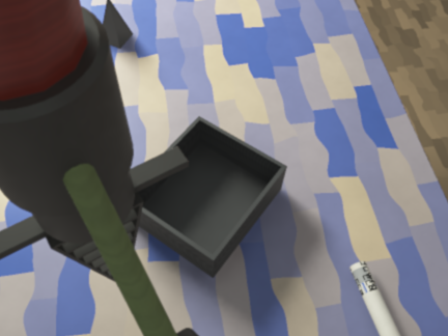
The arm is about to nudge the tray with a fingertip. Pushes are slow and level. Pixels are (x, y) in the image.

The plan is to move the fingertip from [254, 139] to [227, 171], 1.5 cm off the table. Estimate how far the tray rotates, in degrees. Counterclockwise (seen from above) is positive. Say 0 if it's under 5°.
0
